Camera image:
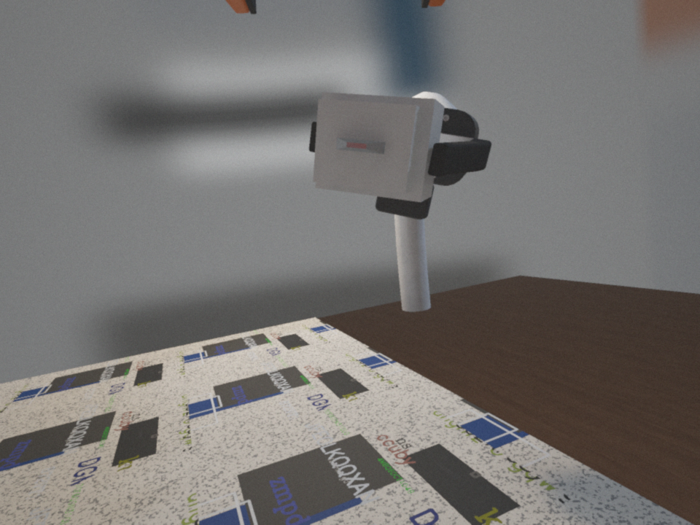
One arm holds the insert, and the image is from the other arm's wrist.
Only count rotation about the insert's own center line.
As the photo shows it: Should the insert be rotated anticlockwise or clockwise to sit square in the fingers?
Clockwise
